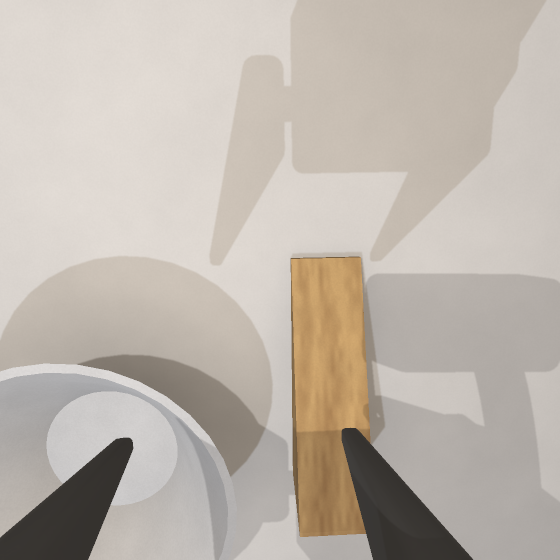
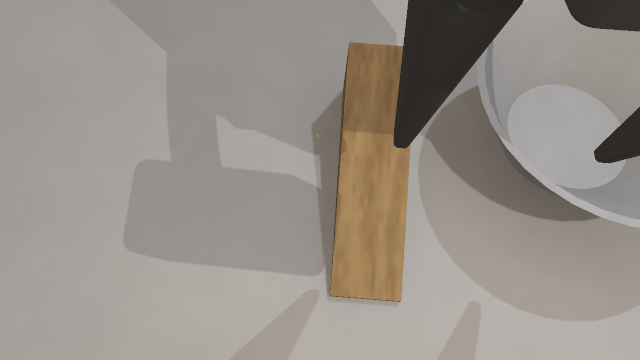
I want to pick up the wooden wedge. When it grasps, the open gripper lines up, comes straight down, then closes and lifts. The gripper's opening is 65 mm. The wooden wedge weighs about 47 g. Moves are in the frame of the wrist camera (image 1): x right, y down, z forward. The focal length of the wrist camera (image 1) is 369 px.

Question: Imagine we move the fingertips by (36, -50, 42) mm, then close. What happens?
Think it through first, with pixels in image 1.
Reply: Open fingertips: (258, 282) and (409, 277)
Their height above the table: 16 mm
Way in: clear.
Between the pads: nothing. They close 10 mm short of it.
Answer: The fingers miss it, and close on air.
